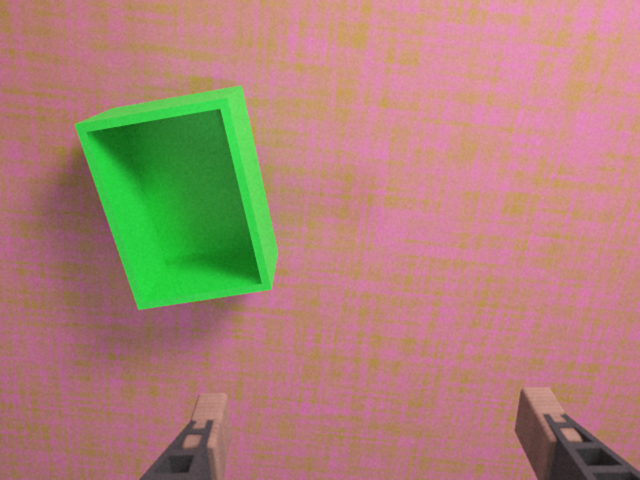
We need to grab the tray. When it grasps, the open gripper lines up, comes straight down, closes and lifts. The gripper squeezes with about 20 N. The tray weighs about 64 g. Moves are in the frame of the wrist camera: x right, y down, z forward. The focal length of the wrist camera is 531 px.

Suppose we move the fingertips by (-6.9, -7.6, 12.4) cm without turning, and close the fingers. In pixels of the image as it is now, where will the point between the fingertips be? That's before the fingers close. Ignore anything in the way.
(217, 191)

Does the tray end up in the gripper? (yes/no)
no

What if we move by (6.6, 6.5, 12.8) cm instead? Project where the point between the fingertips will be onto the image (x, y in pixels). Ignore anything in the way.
(472, 457)

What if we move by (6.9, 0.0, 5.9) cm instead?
(529, 365)

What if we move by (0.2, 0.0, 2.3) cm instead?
(373, 390)

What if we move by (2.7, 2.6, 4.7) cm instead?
(431, 441)
